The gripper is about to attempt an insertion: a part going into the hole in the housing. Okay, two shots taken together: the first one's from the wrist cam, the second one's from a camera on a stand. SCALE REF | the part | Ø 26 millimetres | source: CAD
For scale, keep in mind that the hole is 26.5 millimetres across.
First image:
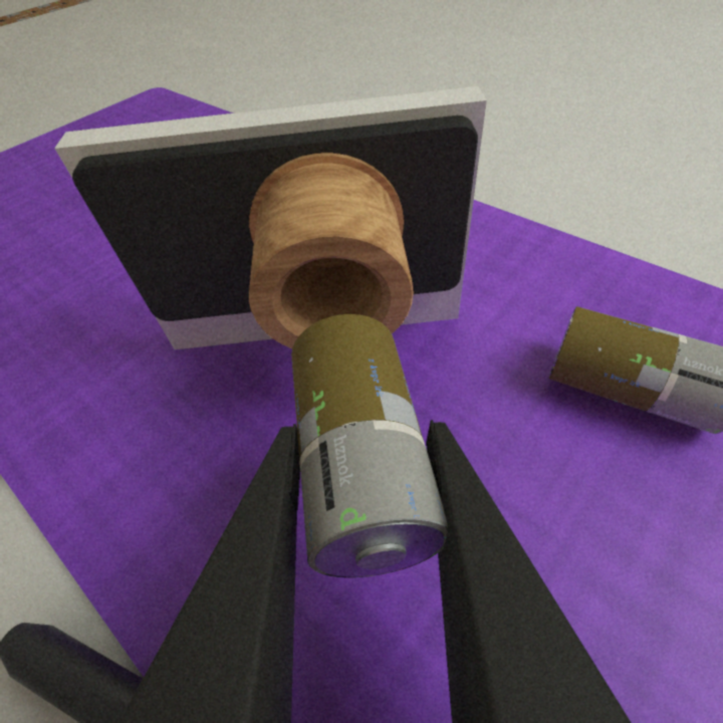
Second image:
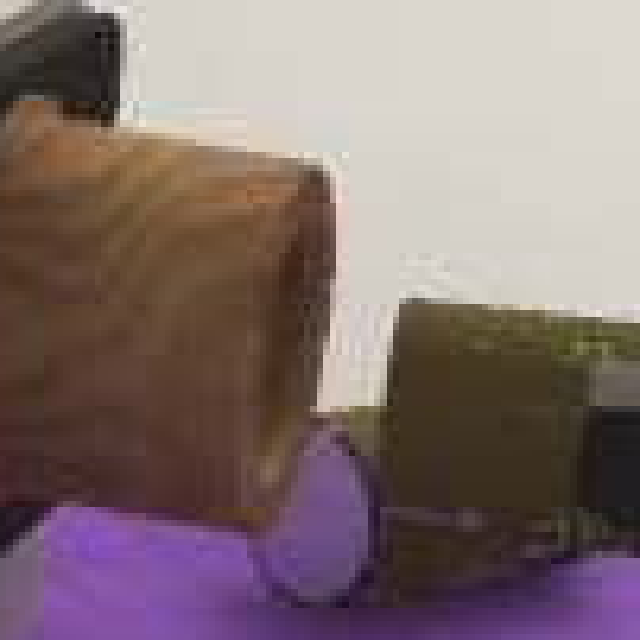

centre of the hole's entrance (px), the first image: (332, 303)
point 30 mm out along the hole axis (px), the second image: (546, 398)
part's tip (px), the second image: (392, 413)
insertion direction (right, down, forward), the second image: [-0.97, -0.20, 0.12]
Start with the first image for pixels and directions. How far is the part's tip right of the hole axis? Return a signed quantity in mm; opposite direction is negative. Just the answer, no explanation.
2
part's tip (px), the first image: (343, 352)
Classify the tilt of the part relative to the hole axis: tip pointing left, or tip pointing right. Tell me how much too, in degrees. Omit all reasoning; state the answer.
left, 4.3 degrees
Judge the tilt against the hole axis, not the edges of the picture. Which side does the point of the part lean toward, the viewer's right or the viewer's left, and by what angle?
The viewer's left, 4.3°
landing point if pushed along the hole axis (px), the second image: (289, 394)
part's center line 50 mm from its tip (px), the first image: (380, 552)
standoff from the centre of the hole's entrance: 12 mm
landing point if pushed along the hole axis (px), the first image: (340, 317)
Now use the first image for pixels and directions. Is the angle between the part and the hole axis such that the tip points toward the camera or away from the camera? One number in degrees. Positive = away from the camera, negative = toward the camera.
3.1
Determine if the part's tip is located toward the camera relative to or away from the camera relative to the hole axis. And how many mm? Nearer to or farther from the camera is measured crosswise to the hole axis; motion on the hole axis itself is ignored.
away, 5 mm
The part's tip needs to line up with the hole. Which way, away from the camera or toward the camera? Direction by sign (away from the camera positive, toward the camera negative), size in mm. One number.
-5
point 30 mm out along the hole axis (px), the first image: (338, 399)
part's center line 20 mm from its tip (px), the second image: (565, 432)
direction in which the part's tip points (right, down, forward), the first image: [-0.16, -0.73, 0.67]
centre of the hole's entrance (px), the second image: (290, 352)
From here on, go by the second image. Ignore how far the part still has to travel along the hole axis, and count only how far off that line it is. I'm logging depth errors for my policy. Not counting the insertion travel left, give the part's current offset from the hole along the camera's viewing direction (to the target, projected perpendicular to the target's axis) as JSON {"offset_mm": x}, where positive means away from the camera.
{"offset_mm": 3}
